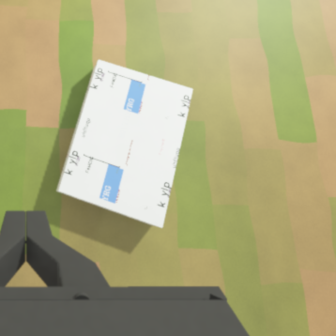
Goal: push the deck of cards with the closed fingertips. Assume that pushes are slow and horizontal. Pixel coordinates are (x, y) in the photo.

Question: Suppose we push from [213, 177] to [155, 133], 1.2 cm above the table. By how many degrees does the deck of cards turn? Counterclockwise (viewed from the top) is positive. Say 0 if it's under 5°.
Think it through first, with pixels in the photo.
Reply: In the photo, it goes mostly left.
The center of mass is at [124, 140].
The push's line passes above the center of mass.
Pushing left, above the center of mass, turns it counterclockwise.
Answer: 17
